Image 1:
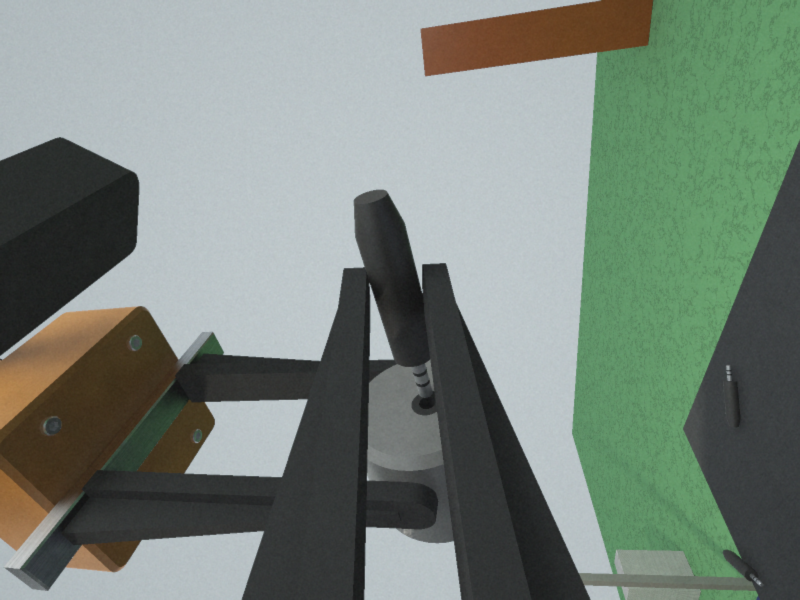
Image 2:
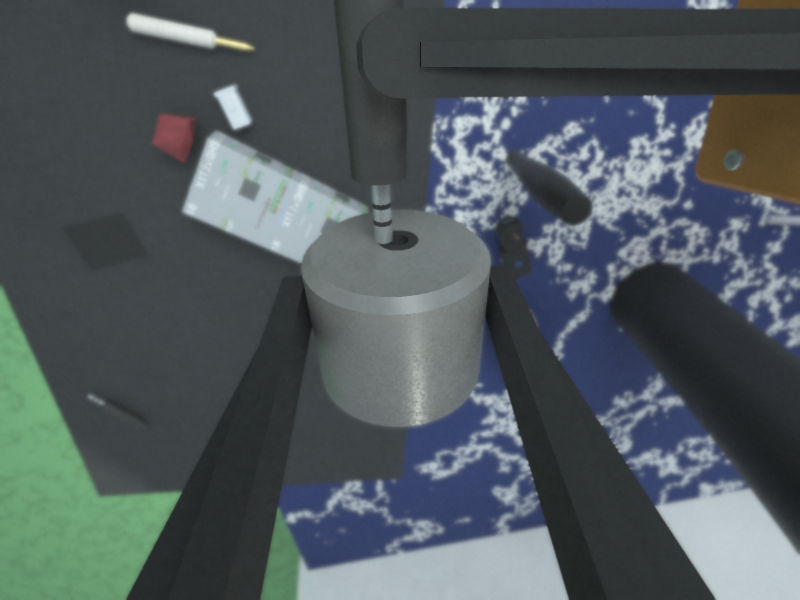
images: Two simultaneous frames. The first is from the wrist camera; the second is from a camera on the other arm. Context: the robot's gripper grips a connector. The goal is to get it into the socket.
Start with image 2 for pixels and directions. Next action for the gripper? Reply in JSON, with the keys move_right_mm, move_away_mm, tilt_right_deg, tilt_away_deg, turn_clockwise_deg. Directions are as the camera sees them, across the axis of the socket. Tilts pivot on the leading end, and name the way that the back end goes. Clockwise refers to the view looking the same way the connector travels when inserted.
{"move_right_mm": 2.9, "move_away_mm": 0.6, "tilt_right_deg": 0, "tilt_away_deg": 0, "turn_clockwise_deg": 0}
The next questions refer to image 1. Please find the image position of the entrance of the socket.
[427, 402]
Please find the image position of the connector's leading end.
[426, 394]
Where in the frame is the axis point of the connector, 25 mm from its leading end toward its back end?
[404, 315]
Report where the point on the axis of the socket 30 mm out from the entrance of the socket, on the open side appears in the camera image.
[399, 304]
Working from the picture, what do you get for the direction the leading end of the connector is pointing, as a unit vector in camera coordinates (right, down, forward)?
[0.23, 0.81, 0.54]
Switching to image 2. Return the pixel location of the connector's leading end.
[383, 241]
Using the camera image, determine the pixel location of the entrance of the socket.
[398, 240]
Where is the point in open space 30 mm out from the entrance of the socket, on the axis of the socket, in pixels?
[391, 76]
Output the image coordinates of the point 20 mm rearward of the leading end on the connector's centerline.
[377, 140]
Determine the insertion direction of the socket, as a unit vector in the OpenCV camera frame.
[0.03, 0.79, 0.61]
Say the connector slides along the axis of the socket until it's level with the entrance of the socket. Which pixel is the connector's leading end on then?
[384, 242]
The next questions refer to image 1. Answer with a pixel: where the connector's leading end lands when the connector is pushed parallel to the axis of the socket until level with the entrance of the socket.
[426, 394]
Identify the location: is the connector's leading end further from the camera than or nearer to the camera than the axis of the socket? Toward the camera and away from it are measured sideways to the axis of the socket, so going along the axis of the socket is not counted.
Further
